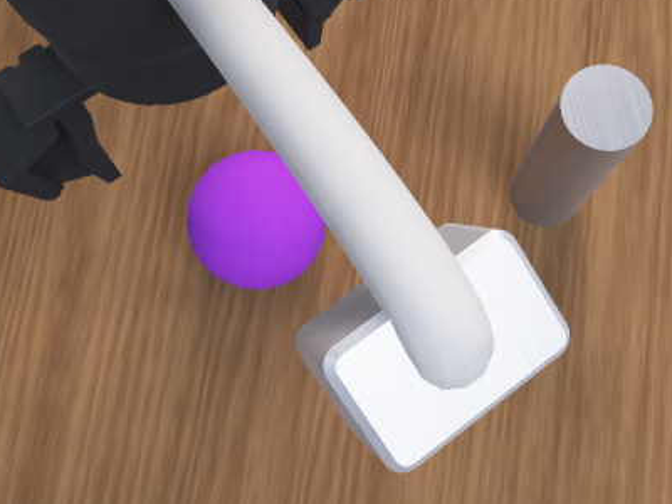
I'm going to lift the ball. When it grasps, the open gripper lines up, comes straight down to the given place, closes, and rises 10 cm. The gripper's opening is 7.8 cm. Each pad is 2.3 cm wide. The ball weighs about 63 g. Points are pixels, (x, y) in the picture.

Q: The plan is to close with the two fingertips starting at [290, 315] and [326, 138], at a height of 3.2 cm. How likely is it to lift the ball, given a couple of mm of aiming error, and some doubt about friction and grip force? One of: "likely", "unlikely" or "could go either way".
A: could go either way
